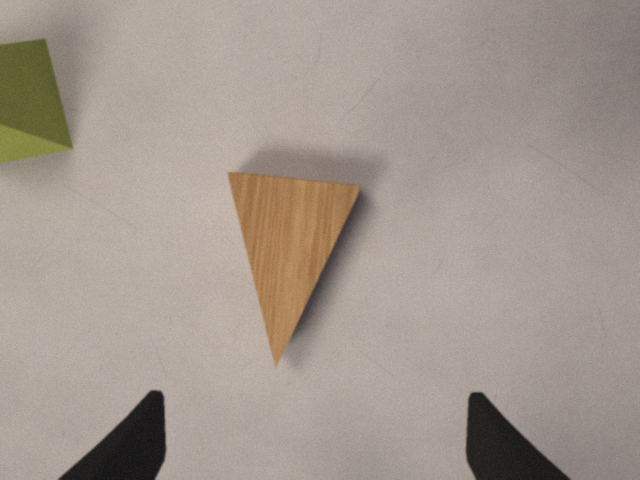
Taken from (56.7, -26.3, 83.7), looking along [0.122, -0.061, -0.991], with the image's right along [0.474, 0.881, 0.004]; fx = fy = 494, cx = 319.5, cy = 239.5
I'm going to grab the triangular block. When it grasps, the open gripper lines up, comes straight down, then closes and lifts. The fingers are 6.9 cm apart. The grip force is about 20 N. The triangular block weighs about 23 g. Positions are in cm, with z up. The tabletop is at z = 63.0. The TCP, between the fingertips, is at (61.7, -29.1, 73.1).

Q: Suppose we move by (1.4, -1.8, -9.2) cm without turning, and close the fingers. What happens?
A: It's held firmly, and lifts cleanly.

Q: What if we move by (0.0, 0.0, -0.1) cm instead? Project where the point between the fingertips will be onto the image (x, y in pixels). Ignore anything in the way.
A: (316, 421)

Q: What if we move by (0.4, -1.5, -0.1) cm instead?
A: (268, 465)
